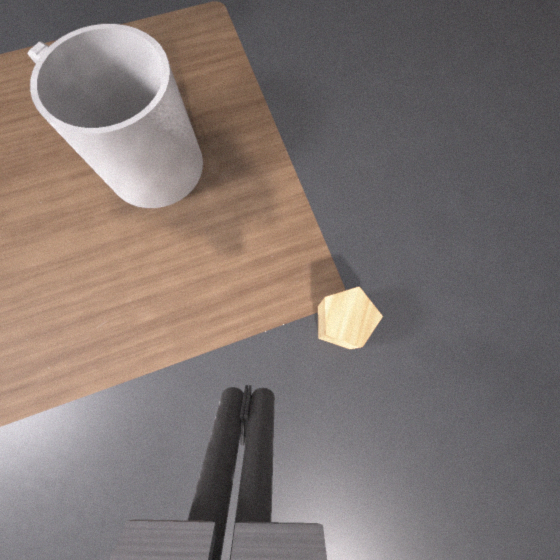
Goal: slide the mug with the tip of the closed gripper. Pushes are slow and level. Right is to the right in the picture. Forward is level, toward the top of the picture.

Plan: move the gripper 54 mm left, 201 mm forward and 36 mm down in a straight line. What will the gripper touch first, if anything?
The mug
